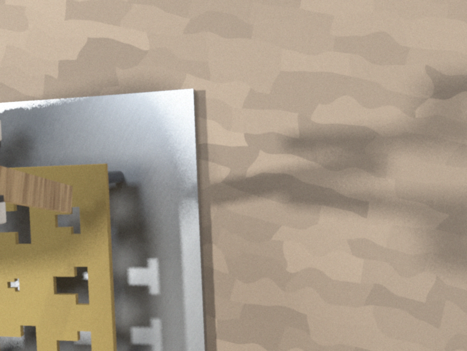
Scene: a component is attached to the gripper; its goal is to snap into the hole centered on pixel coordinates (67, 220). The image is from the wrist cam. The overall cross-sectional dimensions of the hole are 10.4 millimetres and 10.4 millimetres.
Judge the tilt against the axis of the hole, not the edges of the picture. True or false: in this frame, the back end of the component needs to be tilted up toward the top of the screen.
False
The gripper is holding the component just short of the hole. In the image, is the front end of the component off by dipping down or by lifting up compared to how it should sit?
down
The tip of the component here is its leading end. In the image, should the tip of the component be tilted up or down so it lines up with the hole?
up
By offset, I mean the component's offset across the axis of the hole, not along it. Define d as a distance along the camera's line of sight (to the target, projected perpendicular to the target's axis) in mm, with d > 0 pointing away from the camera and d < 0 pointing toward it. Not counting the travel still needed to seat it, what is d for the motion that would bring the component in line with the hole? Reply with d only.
8.2
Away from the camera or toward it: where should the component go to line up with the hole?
Away from it
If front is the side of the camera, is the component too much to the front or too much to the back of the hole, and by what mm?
Too much to the front, 8.2 mm.
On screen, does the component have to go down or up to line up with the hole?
Down
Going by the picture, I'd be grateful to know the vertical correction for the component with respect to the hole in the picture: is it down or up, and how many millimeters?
Down, 8.0 mm
